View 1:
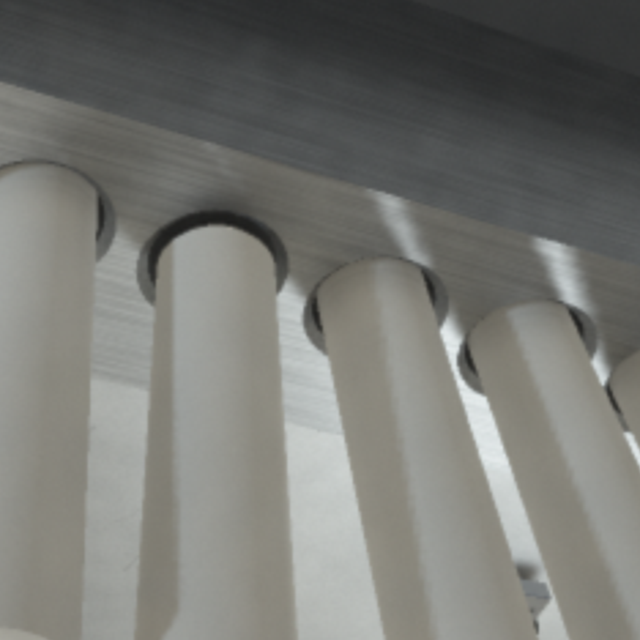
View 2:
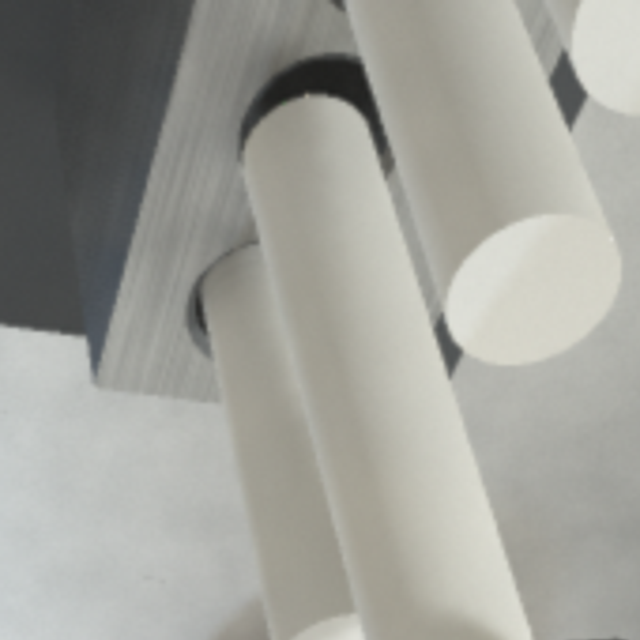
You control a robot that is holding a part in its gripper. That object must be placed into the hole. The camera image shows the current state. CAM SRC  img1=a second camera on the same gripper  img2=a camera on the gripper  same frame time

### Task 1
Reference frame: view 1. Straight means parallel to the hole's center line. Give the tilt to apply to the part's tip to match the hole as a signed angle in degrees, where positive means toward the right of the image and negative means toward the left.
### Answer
-3.8°
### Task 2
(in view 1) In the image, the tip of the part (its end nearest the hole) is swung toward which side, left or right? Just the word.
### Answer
right
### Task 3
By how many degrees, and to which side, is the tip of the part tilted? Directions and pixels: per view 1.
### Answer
3.8° to the right
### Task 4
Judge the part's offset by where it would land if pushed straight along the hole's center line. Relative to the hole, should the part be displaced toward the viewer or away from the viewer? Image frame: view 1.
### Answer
Away from the viewer
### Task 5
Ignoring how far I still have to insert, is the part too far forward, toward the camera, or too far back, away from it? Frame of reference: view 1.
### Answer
It's too far forward.
